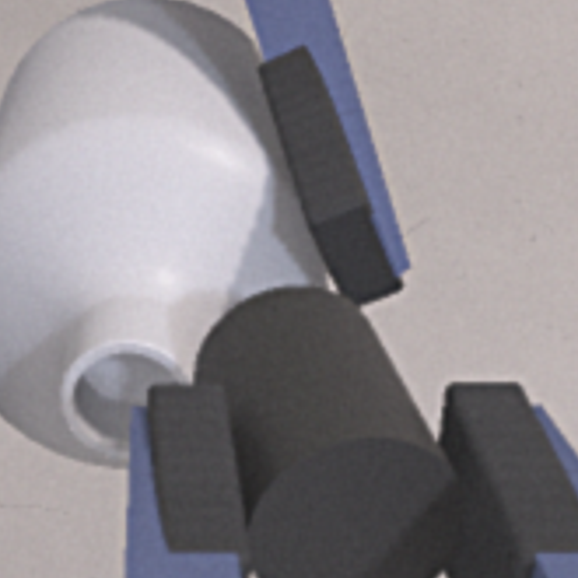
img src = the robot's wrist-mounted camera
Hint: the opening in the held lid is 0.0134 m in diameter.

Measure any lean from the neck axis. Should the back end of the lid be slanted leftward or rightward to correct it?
It should be slanted leftward.
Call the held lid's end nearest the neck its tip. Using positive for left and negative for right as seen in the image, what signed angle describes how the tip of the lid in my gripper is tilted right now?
9°
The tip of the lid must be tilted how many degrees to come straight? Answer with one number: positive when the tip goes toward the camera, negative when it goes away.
-4°
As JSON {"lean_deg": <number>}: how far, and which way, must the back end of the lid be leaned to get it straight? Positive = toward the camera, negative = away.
{"lean_deg": 4}
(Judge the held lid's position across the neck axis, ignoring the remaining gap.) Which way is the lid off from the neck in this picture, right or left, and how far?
Right, 14.2 mm
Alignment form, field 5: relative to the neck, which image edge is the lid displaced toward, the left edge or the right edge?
Right edge
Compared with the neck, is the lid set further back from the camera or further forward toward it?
Further forward
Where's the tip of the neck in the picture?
(127,402)
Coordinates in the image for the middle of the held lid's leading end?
(285,368)
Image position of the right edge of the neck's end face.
(194,399)
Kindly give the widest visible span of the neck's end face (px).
134 px
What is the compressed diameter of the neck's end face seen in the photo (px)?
119 px
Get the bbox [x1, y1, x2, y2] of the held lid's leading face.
[192, 283, 378, 447]
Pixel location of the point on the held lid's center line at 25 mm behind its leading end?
(357,532)
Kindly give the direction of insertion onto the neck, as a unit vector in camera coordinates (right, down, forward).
[0.07, -0.49, 0.87]
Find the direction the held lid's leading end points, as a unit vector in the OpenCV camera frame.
[-0.08, -0.54, 0.84]
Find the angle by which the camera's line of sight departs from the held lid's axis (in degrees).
32 deg
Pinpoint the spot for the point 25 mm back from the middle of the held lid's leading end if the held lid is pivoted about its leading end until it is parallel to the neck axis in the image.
(306,515)
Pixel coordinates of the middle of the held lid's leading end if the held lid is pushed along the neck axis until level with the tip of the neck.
(284,361)
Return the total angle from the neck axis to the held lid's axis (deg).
10 deg
